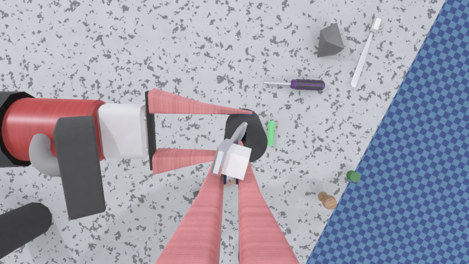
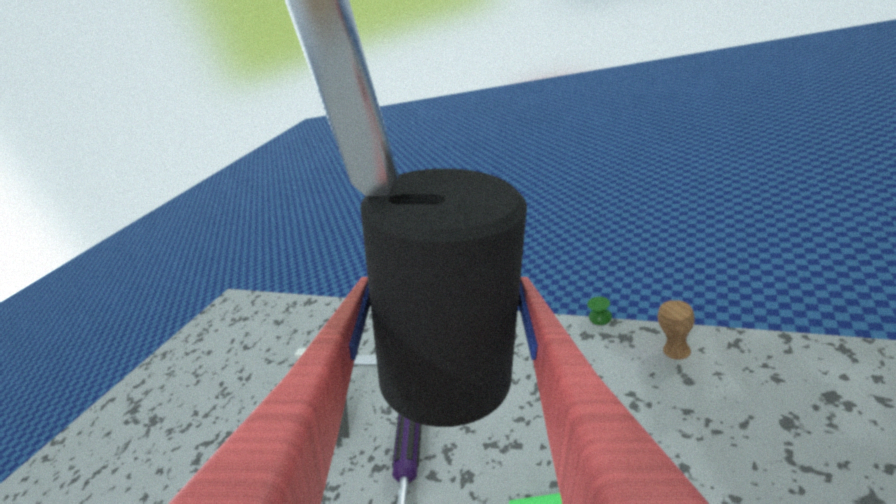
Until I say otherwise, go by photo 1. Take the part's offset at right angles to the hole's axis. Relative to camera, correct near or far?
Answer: Far

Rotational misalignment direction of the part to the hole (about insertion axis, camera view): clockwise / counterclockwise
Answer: clockwise

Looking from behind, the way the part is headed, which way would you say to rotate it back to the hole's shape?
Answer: Counterclockwise.

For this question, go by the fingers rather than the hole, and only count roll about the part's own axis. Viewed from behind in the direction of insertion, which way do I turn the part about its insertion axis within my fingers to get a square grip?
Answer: Anticlockwise

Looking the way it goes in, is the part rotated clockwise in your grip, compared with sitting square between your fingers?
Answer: Yes

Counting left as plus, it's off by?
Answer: -1.9 mm

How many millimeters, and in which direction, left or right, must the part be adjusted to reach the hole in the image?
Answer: 1.9 mm, left

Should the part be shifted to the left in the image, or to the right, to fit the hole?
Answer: It should be shifted to the left.

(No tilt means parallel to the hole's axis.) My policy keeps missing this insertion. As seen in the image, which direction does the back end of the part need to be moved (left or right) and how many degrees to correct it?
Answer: Right, 5 degrees

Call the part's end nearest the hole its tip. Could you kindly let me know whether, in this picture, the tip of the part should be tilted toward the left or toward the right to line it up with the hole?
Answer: The tip should be tilted toward the left.

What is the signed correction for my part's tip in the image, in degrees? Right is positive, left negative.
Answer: -5°

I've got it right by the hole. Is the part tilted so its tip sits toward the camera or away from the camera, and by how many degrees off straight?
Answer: Tip away from the camera, 12°

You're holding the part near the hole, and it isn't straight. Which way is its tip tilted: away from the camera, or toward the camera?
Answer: away
